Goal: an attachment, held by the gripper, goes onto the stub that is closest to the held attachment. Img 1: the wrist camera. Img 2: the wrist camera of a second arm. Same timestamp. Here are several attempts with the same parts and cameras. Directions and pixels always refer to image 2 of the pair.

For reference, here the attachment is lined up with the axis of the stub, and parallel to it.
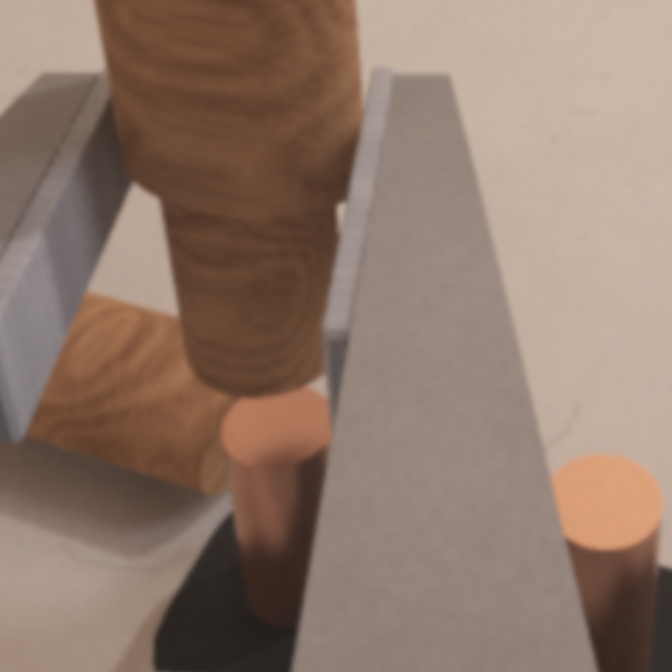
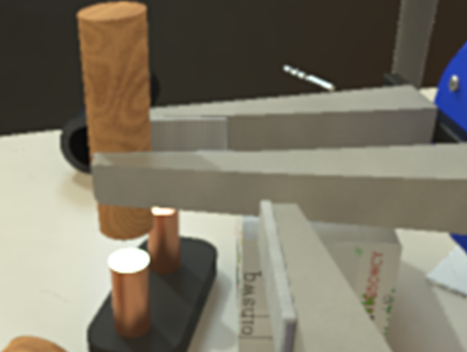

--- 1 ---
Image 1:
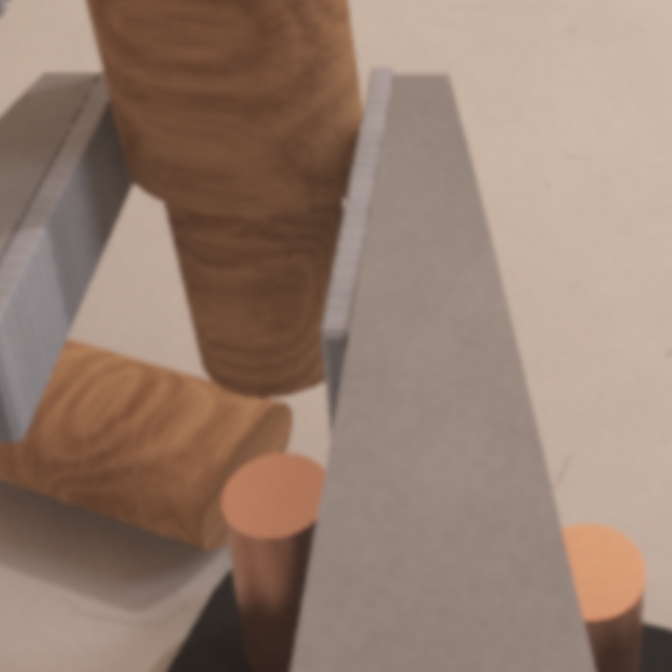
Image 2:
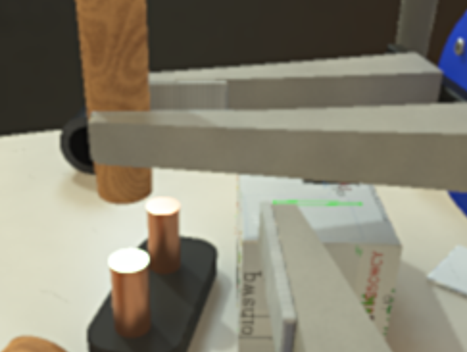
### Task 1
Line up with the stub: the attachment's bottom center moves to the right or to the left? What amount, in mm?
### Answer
0.4 mm left
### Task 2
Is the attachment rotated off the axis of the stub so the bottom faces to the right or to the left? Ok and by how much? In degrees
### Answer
0°
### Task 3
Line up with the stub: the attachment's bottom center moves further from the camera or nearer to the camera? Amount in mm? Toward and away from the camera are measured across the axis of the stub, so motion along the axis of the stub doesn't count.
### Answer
2.7 mm nearer
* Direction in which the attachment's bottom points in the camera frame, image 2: [-0.01, 0.86, 0.51]
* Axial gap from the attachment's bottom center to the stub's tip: 23.5 mm

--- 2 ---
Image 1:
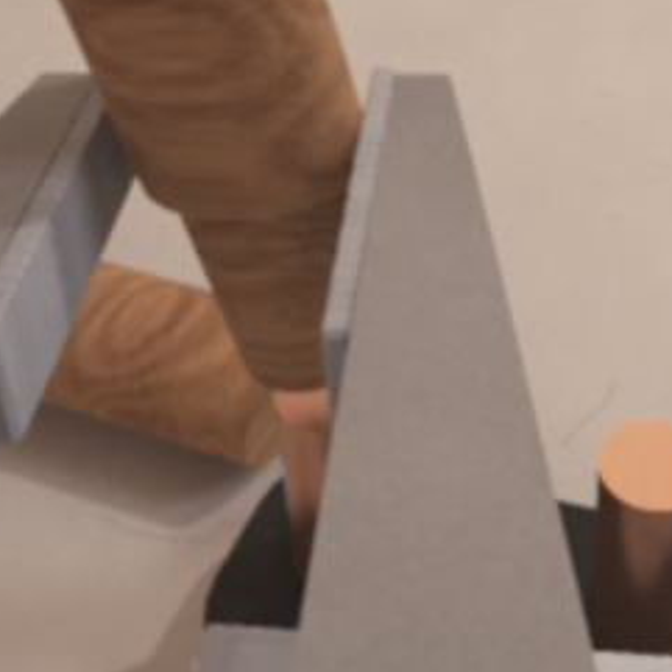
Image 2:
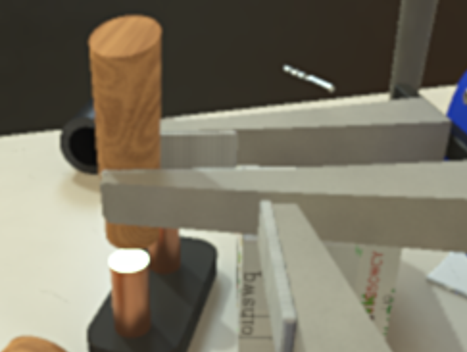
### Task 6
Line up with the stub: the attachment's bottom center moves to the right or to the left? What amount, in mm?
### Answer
1.8 mm left
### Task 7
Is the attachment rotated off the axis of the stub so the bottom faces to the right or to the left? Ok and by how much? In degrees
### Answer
1° left
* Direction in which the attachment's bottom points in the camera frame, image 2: [-0.05, 0.78, 0.62]
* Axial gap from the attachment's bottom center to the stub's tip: 10.1 mm

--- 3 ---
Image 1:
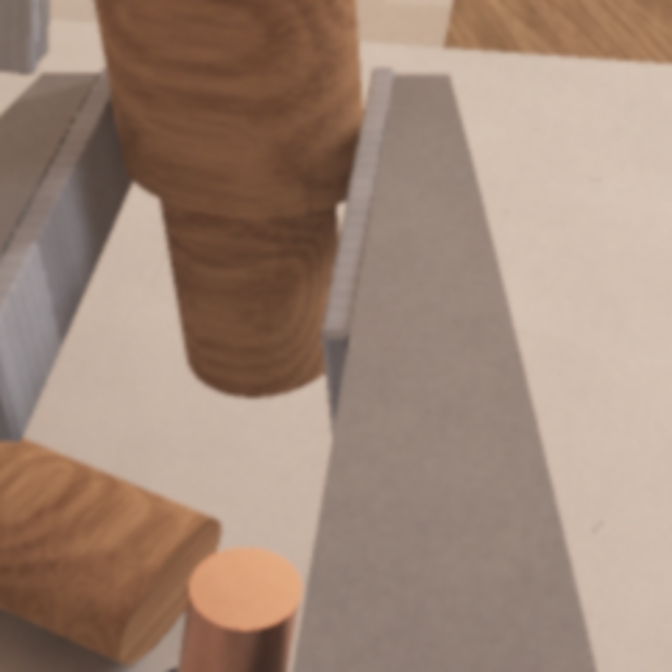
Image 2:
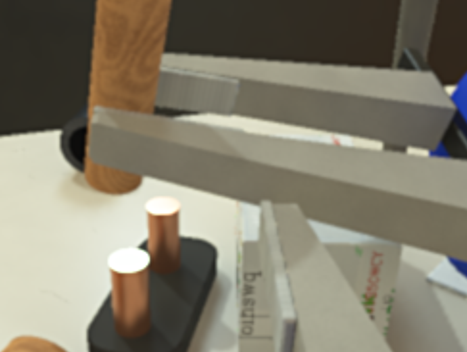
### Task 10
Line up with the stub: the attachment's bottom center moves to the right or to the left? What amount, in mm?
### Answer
2.8 mm right
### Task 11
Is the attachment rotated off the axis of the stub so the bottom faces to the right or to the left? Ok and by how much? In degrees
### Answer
9° left
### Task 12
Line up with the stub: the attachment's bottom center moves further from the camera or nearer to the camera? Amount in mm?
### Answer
1.7 mm further
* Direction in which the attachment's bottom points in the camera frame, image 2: [-0.19, 0.77, 0.61]
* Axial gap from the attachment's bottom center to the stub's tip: 30.5 mm
